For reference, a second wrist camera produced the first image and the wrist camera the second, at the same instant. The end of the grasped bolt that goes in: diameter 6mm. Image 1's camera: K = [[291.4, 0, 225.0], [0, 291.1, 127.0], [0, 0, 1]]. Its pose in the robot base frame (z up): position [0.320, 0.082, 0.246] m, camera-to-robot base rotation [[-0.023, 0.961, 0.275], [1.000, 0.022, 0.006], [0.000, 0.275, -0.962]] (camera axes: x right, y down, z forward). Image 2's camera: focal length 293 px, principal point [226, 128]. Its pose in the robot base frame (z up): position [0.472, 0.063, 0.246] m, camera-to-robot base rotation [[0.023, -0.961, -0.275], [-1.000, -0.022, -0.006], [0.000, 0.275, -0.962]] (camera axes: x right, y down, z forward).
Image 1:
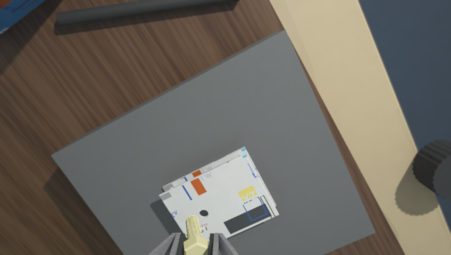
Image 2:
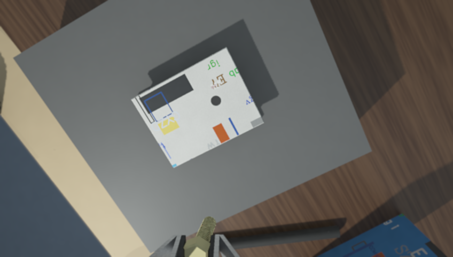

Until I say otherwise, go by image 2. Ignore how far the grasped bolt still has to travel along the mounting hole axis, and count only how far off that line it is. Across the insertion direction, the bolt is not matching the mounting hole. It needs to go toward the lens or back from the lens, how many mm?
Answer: Toward the lens, 41.1 mm.
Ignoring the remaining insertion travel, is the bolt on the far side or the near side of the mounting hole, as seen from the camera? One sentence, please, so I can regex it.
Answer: It is on the far side.
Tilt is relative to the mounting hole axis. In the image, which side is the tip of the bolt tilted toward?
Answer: Right
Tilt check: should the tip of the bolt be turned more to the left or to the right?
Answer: left
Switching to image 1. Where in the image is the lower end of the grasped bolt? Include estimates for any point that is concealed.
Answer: [192, 220]
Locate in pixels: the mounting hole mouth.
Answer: [203, 213]
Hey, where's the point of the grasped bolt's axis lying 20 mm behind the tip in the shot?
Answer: [196, 250]
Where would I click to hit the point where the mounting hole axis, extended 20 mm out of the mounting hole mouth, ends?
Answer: [201, 231]
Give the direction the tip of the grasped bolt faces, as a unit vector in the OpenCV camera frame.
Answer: [-0.19, -0.27, 0.94]
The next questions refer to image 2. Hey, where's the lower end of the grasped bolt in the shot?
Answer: [209, 221]
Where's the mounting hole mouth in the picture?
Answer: [215, 100]
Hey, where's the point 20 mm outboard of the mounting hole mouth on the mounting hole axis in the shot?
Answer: [214, 107]
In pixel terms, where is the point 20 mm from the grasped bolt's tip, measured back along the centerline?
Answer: [197, 251]
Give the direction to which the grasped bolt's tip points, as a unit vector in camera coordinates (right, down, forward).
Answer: [0.19, -0.27, 0.95]
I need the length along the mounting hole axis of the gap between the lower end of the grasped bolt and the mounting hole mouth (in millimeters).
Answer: 70.4 mm
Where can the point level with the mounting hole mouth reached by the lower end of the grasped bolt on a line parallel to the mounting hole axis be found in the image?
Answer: [215, 161]
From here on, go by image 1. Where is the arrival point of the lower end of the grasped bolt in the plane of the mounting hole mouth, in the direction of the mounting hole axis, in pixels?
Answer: [203, 160]
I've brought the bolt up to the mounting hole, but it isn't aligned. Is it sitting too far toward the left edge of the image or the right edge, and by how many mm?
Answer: The left edge, 5.7 mm
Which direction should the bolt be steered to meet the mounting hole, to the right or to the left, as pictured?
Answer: It should be steered to the right.
